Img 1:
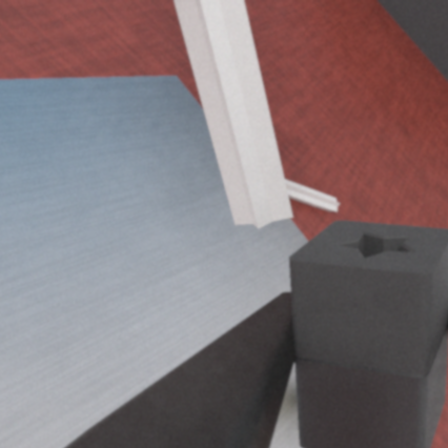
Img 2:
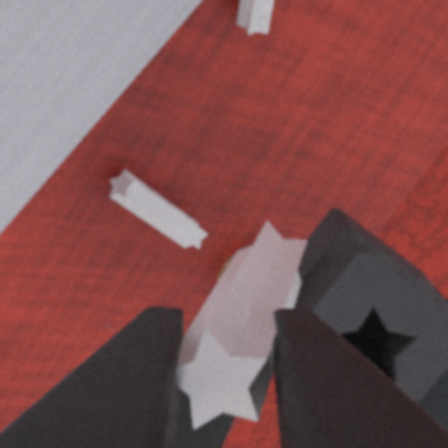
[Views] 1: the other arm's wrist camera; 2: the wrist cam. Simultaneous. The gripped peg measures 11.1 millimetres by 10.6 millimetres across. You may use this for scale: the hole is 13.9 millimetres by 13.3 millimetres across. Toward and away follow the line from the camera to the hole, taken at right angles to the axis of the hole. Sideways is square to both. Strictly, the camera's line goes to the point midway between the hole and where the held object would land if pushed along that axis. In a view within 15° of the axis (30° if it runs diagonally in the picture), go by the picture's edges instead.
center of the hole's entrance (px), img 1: [377, 243]
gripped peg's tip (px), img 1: [266, 217]
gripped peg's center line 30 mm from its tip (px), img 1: [224, 47]
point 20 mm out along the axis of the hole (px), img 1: [377, 125]
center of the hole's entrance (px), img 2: [371, 350]
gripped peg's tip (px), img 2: [274, 256]
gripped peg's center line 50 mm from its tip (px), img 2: [225, 363]
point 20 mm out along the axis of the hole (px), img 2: [393, 396]
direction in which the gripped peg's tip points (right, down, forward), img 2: [0.15, -0.27, 0.95]
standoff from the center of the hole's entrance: 2 mm
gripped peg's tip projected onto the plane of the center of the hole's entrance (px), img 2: [273, 254]
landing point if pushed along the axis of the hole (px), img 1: [266, 227]
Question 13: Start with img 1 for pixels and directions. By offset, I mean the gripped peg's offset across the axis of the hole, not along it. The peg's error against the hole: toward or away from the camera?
Away
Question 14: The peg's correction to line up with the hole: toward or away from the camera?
Toward
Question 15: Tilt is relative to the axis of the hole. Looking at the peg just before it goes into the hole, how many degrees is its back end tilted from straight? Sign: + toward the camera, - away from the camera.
+2.3°
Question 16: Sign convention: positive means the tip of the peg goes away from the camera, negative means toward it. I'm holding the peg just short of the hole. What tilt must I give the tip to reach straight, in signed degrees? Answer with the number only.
-2.3
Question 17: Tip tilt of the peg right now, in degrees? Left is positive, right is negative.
-9.3°
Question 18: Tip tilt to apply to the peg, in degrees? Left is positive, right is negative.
+9.3°
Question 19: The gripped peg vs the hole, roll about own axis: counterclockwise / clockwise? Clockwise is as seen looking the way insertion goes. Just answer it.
counterclockwise
